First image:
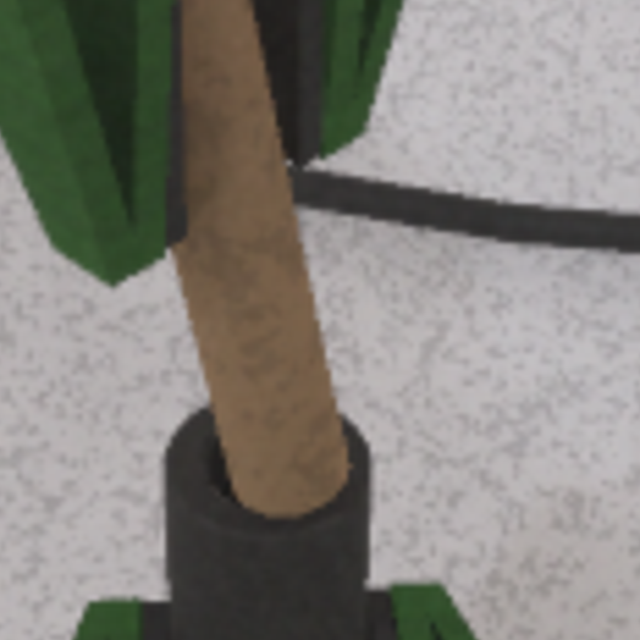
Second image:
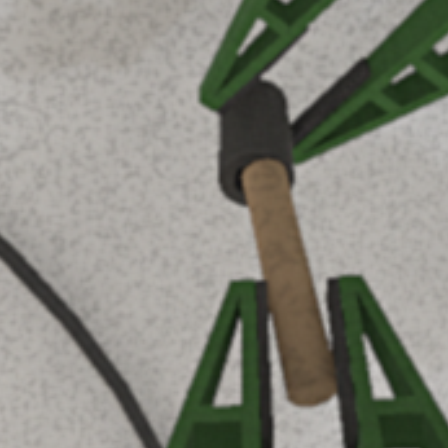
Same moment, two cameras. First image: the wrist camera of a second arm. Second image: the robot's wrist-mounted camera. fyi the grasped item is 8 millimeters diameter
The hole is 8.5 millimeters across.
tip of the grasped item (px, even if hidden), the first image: (291, 476)
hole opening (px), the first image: (267, 458)
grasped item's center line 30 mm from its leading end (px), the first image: (205, 114)
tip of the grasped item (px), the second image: (263, 173)
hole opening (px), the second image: (256, 181)
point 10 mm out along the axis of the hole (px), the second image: (258, 219)
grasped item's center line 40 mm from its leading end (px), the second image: (309, 375)
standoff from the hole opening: 1.7 mm
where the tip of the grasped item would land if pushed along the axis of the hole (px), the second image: (263, 166)
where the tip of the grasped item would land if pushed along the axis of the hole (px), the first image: (291, 494)

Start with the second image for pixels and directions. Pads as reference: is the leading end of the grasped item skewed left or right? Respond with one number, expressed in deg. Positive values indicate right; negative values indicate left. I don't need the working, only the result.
-8

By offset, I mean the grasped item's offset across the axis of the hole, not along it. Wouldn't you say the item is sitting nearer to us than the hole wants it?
Yes

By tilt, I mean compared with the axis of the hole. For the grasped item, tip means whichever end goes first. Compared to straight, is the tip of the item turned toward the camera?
Yes

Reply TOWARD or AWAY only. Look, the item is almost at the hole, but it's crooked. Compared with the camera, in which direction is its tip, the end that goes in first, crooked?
TOWARD

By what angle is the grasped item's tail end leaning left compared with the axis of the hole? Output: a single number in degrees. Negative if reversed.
-8

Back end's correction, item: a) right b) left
b

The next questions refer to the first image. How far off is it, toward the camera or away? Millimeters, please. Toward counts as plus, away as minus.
+3.3 mm

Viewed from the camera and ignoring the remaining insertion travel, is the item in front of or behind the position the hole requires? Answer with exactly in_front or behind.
in_front
